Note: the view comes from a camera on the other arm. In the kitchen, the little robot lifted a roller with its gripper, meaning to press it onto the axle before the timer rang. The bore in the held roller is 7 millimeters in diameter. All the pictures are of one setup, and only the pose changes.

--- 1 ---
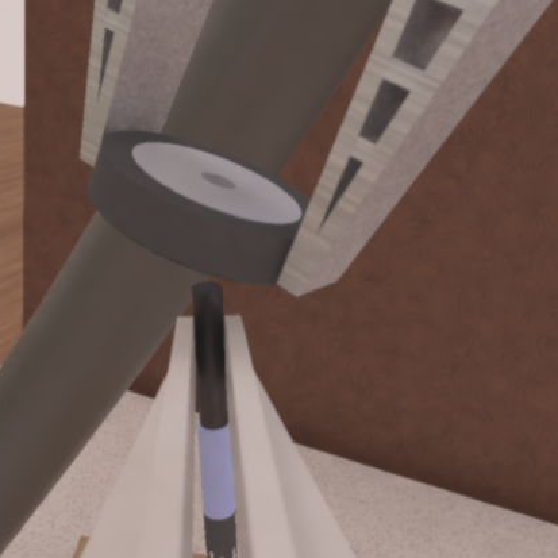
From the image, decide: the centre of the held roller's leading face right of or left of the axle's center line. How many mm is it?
0 mm

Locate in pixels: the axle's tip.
[206, 287]

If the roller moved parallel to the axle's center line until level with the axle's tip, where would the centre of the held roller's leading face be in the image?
[204, 281]

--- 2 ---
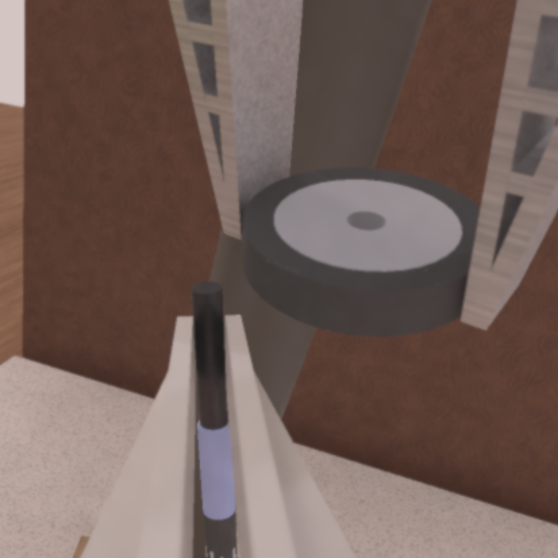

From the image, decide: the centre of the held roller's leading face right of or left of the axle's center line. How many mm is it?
30 mm right

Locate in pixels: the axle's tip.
[206, 287]

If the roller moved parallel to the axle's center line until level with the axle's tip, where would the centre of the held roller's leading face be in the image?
[361, 287]

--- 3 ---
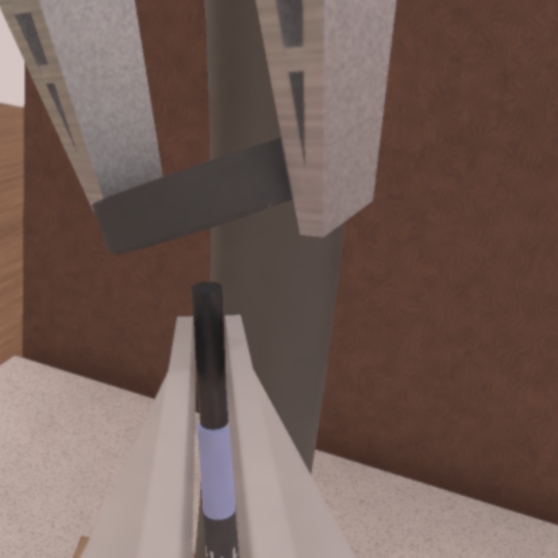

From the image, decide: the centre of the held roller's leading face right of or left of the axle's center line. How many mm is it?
5 mm right

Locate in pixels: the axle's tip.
[206, 287]

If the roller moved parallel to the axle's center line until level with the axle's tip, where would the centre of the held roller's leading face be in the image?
[231, 293]

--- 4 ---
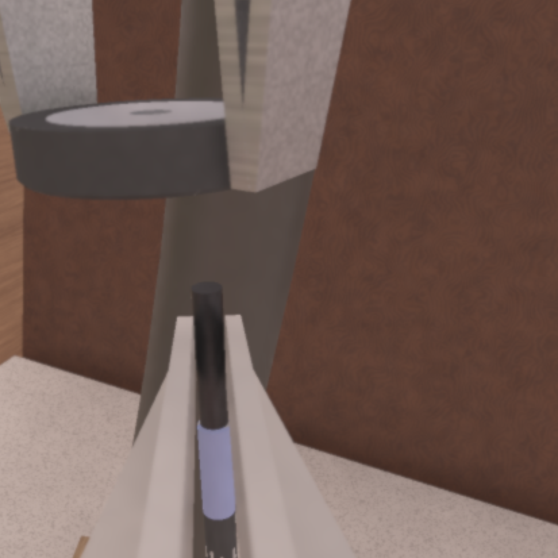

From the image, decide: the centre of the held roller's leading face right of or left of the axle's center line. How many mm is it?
8 mm left

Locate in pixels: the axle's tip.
[206, 287]

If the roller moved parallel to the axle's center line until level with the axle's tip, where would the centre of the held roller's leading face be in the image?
[166, 308]

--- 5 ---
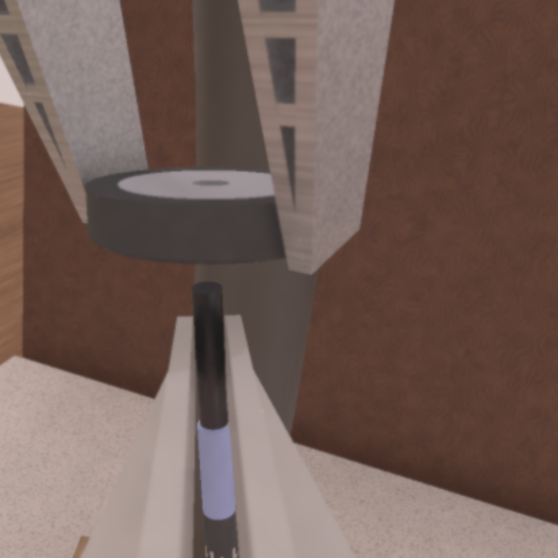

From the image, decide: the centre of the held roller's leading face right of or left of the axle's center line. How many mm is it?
1 mm right

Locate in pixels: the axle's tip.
[206, 287]

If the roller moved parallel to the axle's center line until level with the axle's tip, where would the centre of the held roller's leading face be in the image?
[213, 289]

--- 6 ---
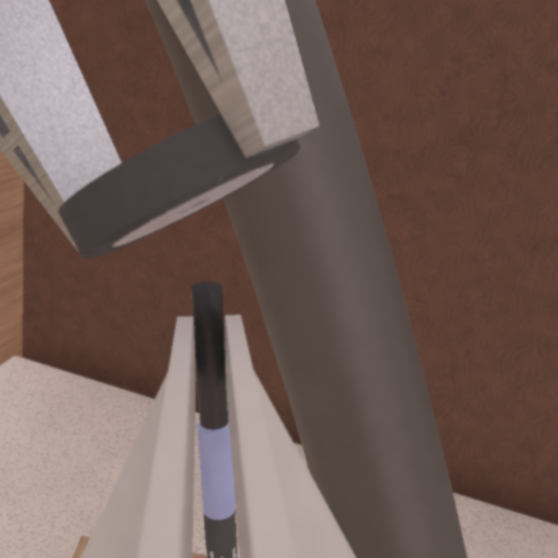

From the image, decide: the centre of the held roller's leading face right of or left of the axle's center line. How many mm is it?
1 mm left

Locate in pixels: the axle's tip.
[206, 287]

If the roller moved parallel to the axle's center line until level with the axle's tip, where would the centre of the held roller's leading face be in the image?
[198, 288]

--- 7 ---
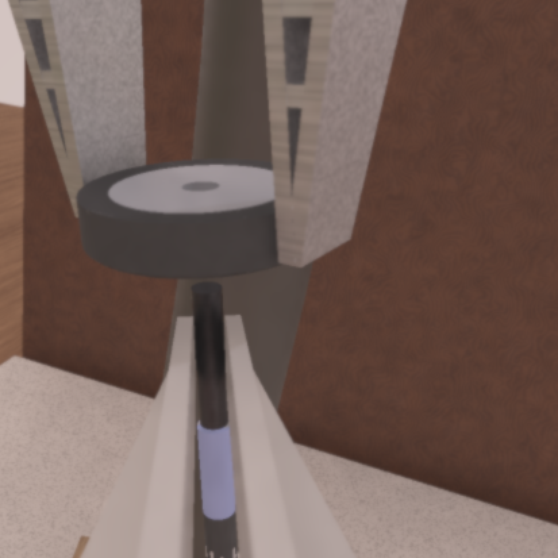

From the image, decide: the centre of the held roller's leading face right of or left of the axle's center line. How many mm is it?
0 mm

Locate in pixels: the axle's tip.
[206, 287]

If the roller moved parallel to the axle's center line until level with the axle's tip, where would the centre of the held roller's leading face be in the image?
[206, 287]
